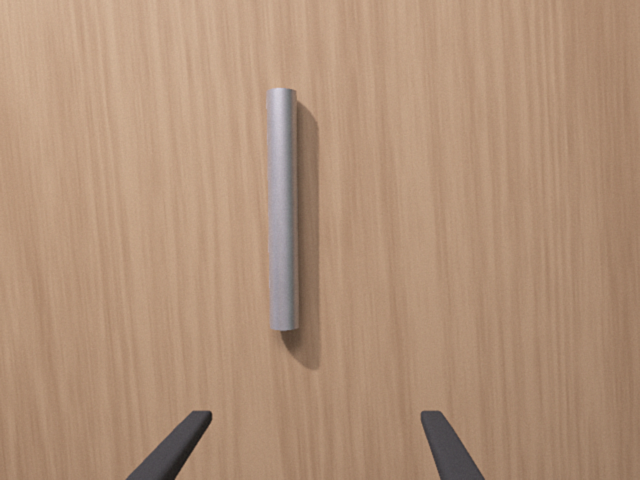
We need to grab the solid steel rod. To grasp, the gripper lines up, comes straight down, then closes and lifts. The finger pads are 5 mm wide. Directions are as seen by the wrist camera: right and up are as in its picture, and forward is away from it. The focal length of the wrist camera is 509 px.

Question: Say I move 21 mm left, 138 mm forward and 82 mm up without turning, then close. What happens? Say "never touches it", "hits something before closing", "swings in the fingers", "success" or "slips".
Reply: success

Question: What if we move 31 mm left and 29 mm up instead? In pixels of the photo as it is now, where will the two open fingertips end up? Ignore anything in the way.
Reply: (119, 328) and (325, 326)

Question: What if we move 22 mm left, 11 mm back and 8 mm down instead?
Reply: (136, 453) and (357, 454)
